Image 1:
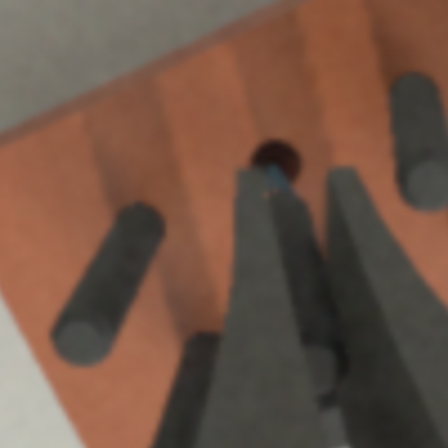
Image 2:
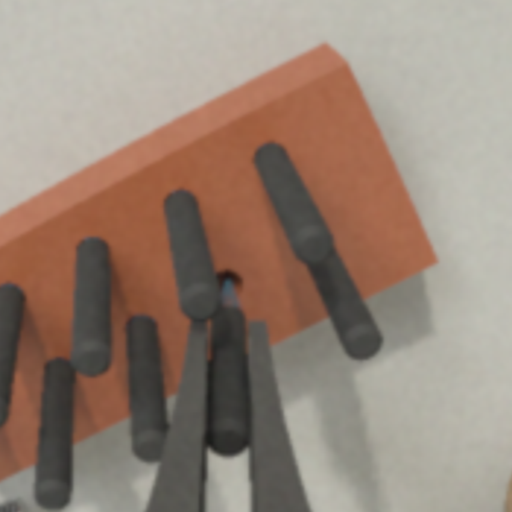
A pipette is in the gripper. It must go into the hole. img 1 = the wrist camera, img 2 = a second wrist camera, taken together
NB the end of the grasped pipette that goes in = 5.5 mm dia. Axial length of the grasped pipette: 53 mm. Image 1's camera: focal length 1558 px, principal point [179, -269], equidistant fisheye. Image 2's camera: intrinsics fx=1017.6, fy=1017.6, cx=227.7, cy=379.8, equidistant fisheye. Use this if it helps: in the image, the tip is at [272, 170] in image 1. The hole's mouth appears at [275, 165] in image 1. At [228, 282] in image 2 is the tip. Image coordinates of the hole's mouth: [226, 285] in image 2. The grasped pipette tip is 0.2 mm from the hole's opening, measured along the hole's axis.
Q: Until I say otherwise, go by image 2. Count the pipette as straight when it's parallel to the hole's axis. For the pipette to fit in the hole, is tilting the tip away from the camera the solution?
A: No
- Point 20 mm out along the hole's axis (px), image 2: [241, 339]
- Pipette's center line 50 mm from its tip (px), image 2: [228, 429]
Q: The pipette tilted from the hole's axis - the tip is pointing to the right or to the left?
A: Right
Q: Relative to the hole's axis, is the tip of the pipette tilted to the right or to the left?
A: Right
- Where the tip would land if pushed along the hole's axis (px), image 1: [272, 170]
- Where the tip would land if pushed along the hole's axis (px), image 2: [228, 282]
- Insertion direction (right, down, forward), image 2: [-0.11, -0.50, 0.86]
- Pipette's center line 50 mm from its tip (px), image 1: [310, 352]
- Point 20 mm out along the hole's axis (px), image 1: [264, 213]
